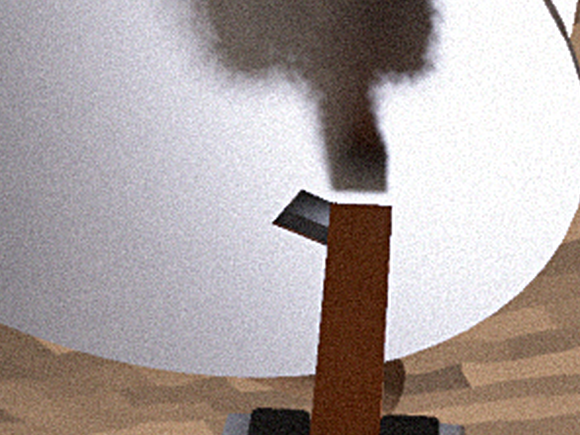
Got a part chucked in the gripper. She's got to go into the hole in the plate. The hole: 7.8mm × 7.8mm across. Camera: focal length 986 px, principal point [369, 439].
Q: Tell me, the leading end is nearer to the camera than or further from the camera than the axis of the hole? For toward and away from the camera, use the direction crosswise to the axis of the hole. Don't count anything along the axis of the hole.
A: nearer
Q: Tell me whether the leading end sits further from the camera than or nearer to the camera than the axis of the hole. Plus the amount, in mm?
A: nearer, 6 mm
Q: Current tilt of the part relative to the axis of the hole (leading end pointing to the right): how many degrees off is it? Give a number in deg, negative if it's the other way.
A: 0
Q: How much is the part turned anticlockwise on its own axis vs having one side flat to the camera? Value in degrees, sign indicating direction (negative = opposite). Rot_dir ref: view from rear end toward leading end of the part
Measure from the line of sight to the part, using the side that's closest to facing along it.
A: 3
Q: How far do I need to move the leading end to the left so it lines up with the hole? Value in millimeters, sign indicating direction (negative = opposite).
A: 6
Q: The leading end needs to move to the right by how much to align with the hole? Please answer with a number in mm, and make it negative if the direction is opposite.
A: -6
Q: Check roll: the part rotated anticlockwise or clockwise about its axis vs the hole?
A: anticlockwise
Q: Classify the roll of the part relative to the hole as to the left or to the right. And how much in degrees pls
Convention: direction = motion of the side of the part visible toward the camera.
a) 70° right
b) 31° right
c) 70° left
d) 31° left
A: d
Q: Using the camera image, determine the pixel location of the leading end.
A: [361, 220]
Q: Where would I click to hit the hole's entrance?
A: [314, 219]
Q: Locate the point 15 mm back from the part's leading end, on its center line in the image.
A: [354, 326]
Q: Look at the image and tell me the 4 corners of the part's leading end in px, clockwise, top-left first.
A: [334, 202], [388, 204], [387, 237], [336, 235]
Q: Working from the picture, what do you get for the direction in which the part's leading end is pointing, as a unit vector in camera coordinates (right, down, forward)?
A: [0.06, -0.90, 0.43]
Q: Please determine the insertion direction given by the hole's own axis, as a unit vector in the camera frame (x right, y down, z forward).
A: [0.06, -0.90, 0.43]
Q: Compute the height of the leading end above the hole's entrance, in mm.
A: 4 mm
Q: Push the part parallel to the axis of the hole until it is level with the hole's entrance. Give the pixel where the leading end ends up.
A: [364, 191]
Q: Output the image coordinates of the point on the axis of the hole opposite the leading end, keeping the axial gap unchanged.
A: [312, 246]
